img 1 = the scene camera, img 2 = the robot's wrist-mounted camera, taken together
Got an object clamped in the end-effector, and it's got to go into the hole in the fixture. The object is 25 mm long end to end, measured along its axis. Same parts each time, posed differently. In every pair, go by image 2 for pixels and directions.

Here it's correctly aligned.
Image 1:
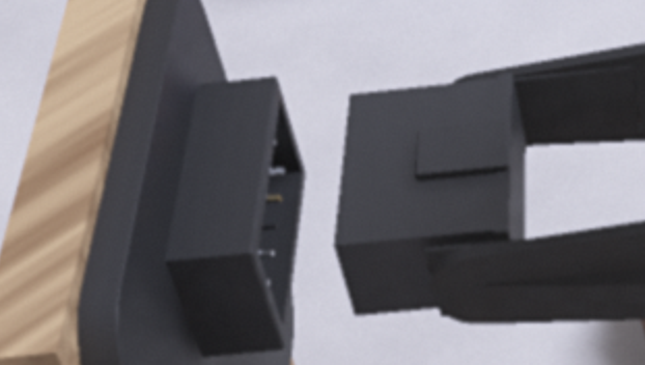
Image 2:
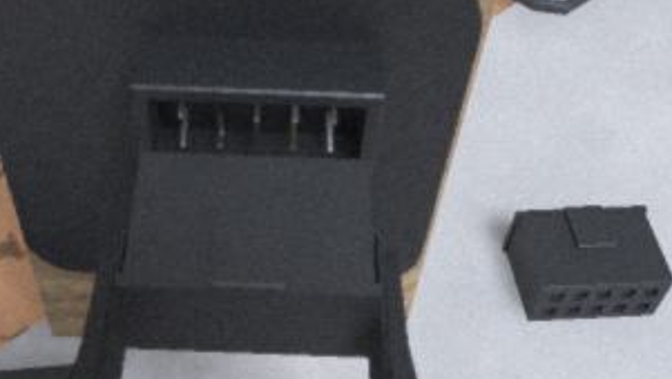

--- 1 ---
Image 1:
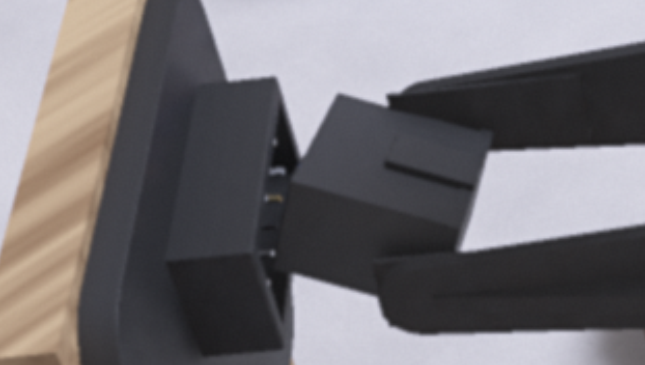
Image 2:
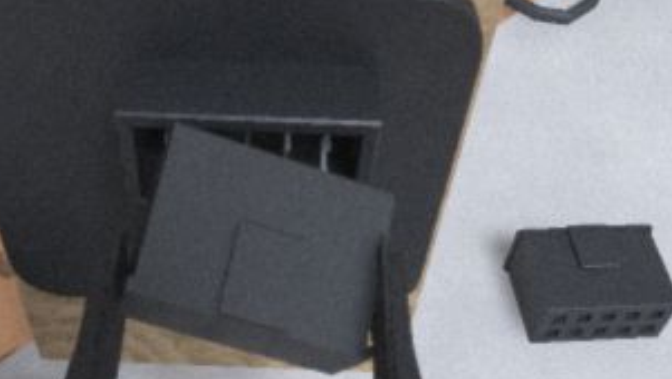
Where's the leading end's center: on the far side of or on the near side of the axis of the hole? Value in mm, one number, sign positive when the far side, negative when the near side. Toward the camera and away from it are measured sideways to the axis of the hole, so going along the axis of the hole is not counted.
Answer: -2.4

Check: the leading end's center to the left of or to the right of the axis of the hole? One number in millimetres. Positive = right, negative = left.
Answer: 4.1

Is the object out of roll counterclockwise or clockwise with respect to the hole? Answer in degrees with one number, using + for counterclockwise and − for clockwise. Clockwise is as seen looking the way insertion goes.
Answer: -17

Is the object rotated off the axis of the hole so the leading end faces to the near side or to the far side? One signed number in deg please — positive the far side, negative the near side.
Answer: -20
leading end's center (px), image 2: (274, 176)
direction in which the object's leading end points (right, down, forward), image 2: [0.21, -0.94, 0.27]

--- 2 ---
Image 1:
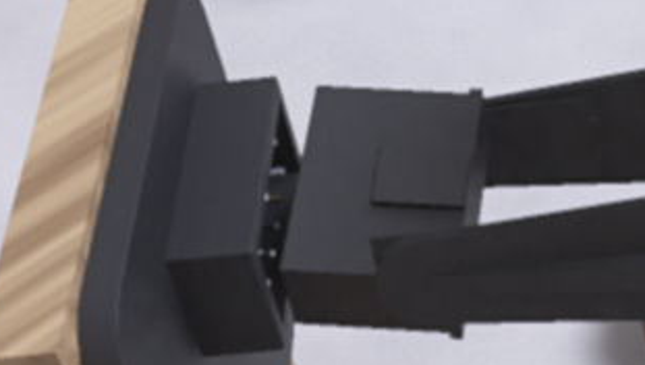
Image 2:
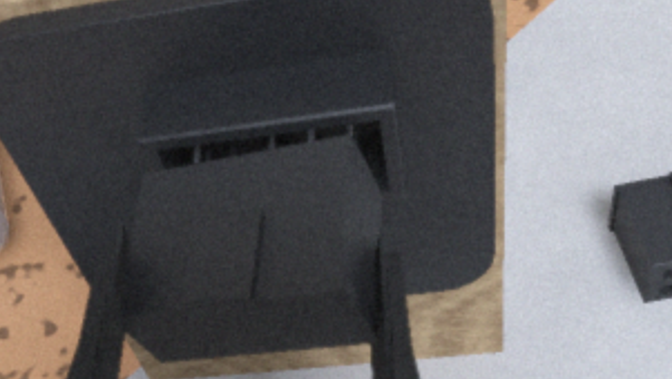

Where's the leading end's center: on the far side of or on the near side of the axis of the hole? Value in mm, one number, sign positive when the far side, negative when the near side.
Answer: -1.8

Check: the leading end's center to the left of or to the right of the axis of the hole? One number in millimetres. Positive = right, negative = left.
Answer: -2.0

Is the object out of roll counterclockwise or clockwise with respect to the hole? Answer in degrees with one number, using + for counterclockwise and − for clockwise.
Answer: 11

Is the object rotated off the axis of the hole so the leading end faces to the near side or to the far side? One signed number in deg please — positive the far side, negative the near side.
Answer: -8
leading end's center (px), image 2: (262, 182)
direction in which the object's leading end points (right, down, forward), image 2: [0.11, -0.88, 0.47]

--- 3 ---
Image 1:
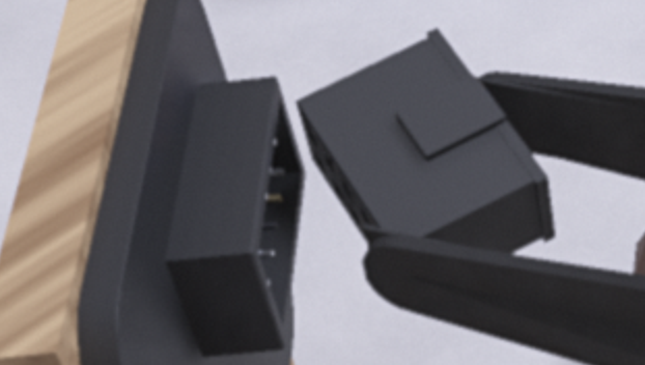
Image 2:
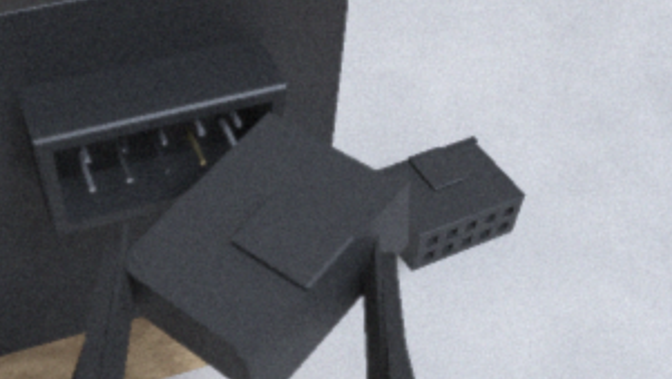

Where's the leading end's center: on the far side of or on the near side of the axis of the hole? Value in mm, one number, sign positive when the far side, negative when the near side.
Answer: 2.5

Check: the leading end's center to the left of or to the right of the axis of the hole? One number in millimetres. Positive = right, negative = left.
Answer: 1.6

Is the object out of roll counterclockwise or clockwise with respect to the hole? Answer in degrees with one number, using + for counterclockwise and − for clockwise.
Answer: 11
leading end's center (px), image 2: (203, 213)
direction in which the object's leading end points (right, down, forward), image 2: [-0.75, -0.50, 0.42]
